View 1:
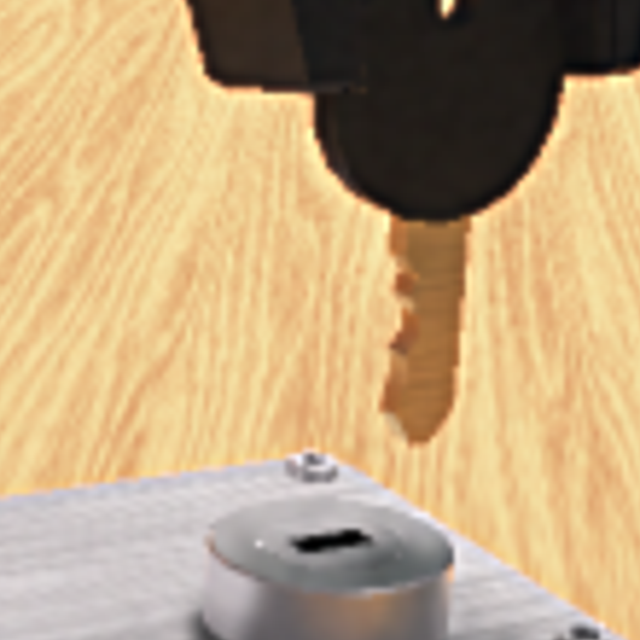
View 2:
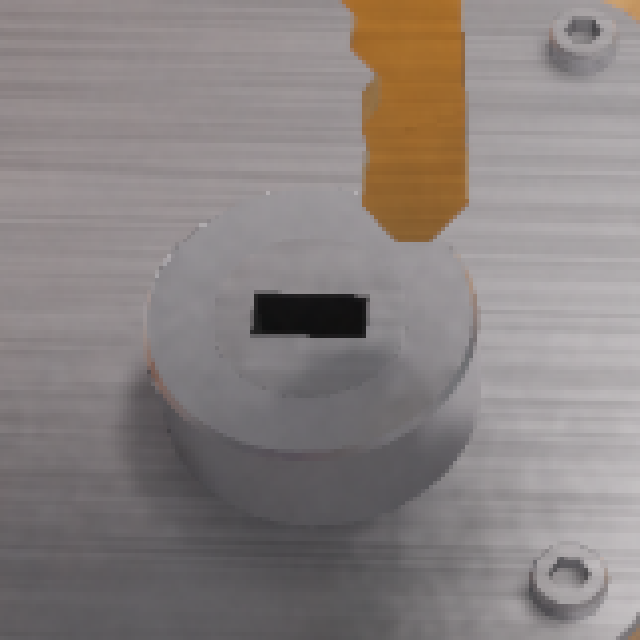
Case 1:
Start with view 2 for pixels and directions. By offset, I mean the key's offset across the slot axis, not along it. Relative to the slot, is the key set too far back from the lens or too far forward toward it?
Too far forward toward the lens, 2 mm.
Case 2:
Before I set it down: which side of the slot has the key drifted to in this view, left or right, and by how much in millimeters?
Right, 7 millimeters
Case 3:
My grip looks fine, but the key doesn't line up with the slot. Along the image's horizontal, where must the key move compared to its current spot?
To the left of it.
